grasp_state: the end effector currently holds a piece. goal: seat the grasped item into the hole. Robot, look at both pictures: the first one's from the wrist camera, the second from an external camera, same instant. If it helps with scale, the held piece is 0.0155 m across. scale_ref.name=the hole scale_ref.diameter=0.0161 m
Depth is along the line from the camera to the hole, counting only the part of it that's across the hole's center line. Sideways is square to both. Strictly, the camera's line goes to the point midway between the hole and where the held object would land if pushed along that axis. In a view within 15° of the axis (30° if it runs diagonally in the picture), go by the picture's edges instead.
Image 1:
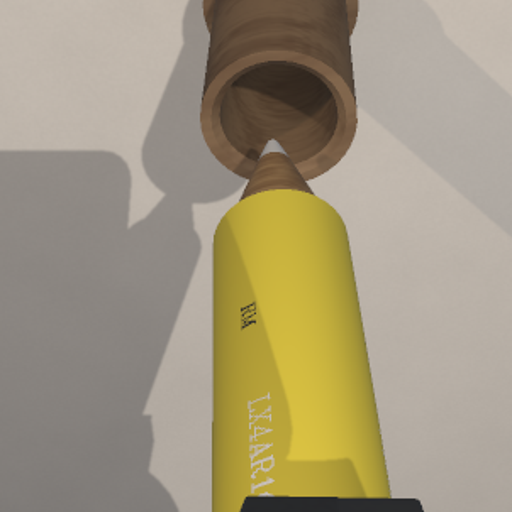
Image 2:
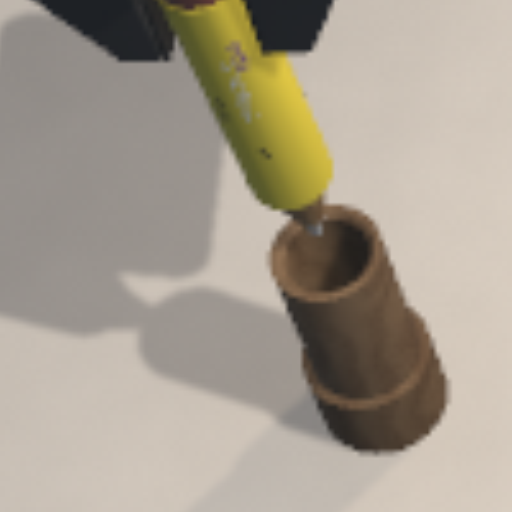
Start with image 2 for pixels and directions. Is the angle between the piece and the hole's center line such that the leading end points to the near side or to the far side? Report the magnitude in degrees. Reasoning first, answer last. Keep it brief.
Leading end at (318, 232)
50 mm back along its center line: (251, 88)
If it were straight, that would be at (254, 74)
The difference has a component of 11.6 px to the near side
At about 4.6 px/mm, that's 11.6 / 4.6 = 2.5 mm
Its tail end leans asin(2.5 / 50) = 3° that way, so its leading end points to the far side
Answer: far side, 3 degrees
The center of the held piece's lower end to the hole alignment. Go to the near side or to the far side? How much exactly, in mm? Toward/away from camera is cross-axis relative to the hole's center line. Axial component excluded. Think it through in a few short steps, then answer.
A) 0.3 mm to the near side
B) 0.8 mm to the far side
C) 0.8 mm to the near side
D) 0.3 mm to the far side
Image 2: leading end at (318, 232), hole at (325, 252)
Image 1: leading end at (272, 144), hole at (278, 120)
Let g be the gap along the axis, d the offset away from image 2's camera, and s the offset to the right in image 2
s ≈ 0.1 mm
In image 2 it looks 4.0 mm out along the axis: 0.58 g + 0.82 d = 4.0
In image 1 it looks -0.8 mm across the axis (right is positive): -0.91 d - 0.42 s = -0.8
Solving: g = 5.7 mm, d = 0.8 mm
Answer: C
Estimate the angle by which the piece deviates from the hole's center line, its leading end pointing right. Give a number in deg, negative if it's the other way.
1
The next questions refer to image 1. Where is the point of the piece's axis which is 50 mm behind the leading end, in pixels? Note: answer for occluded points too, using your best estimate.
(296, 431)
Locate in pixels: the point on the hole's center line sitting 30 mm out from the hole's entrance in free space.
(276, 257)
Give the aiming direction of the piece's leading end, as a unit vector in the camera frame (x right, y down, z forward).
[-0.08, -0.57, 0.81]
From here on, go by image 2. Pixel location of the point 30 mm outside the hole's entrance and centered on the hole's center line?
(288, 162)
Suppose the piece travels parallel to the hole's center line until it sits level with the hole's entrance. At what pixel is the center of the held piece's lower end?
(325, 249)
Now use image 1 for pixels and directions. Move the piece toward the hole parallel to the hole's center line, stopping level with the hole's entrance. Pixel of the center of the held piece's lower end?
(273, 121)
